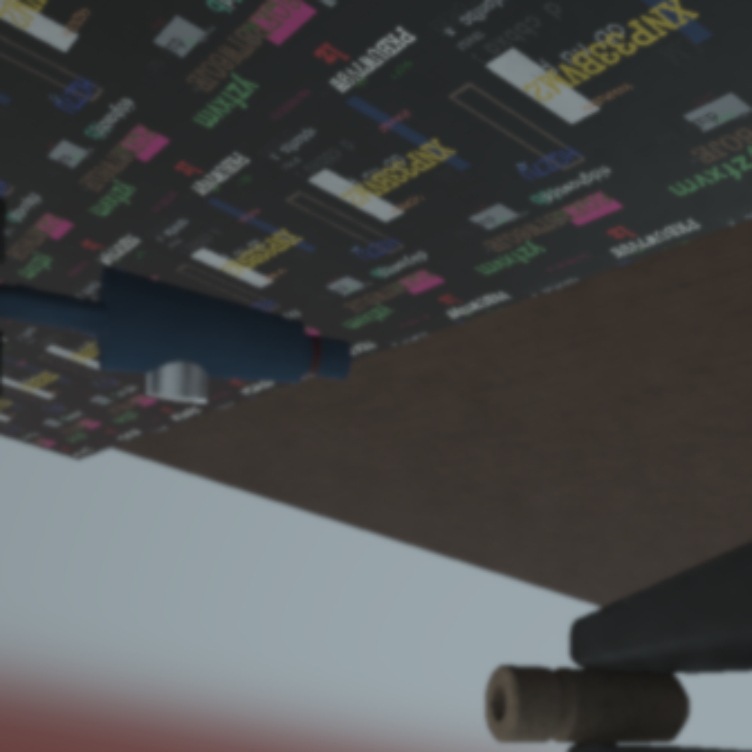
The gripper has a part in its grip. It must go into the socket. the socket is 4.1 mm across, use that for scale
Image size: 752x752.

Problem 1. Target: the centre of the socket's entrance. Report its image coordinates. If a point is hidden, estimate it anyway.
(498, 703)

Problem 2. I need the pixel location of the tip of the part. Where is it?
(346, 360)

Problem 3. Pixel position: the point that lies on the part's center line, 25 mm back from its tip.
(66, 312)

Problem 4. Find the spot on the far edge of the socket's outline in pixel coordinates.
(491, 700)

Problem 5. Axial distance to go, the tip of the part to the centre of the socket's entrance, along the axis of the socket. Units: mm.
19.0 mm

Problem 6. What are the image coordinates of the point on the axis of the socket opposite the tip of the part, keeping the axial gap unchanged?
(329, 699)

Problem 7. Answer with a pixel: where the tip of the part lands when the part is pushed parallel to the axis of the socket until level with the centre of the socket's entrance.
(519, 391)
